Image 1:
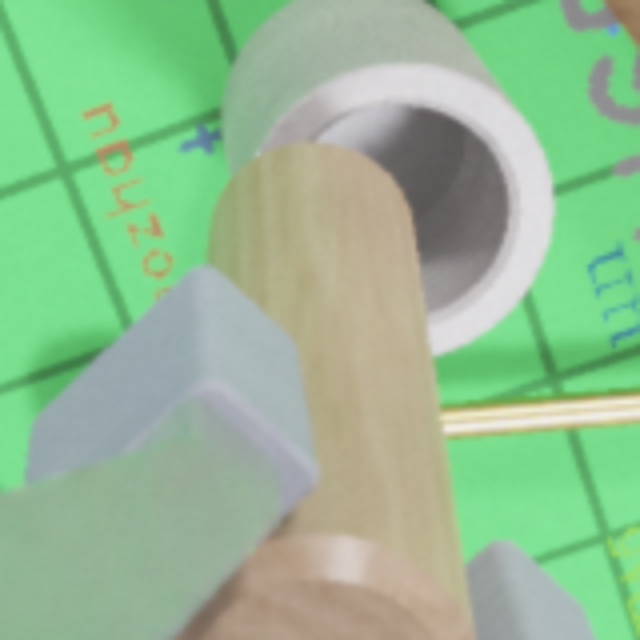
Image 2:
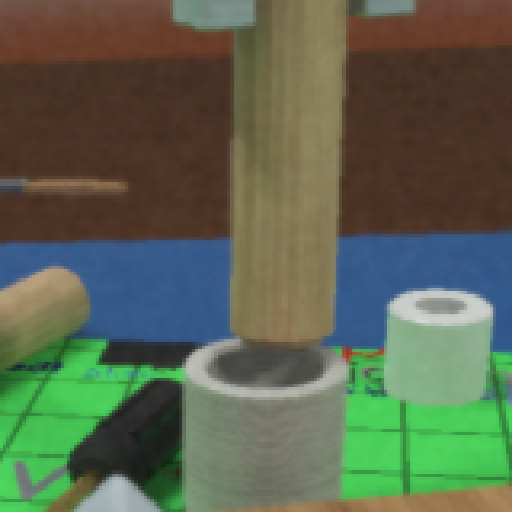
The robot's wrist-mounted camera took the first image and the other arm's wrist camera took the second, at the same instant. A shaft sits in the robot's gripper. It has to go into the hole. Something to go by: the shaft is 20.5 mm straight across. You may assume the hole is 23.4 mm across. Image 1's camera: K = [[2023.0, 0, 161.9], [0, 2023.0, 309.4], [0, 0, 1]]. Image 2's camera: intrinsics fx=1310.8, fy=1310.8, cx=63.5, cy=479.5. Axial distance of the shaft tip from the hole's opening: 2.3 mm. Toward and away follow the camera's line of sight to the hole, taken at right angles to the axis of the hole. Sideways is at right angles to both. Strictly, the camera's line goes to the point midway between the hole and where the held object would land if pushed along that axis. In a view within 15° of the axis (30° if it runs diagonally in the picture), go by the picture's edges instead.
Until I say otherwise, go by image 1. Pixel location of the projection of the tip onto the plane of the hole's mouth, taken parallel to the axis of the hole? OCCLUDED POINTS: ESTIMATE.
(308, 225)
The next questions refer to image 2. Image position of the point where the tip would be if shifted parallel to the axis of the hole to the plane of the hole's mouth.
(281, 348)
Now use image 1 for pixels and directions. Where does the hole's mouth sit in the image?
(397, 217)
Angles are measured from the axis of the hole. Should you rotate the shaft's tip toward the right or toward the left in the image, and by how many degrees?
Toward the left, 5.3°
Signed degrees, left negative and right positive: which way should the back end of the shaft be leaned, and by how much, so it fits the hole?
+5.3°
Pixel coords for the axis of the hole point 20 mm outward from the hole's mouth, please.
(426, 283)
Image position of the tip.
(310, 232)
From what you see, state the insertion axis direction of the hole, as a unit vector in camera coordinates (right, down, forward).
[-0.02, -0.35, 0.94]
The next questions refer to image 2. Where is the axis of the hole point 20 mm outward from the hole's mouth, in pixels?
(267, 266)
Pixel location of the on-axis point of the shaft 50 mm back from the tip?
(288, 80)
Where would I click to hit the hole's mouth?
(265, 364)
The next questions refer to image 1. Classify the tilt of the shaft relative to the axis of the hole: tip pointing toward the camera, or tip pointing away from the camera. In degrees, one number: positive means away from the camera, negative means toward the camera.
-0.5
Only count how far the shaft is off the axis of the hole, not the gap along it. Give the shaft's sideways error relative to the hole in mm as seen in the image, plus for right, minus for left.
-8.8 mm
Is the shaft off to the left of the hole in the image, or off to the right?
It's off to the left.
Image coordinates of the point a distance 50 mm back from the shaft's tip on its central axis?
(314, 456)
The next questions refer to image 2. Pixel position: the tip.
(281, 338)
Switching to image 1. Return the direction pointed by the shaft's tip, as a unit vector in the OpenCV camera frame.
[0.06, -0.39, 0.92]
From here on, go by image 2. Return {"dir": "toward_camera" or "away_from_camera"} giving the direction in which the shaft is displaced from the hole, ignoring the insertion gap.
{"dir": "away_from_camera"}
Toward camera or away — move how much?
8.6 mm toward the camera.
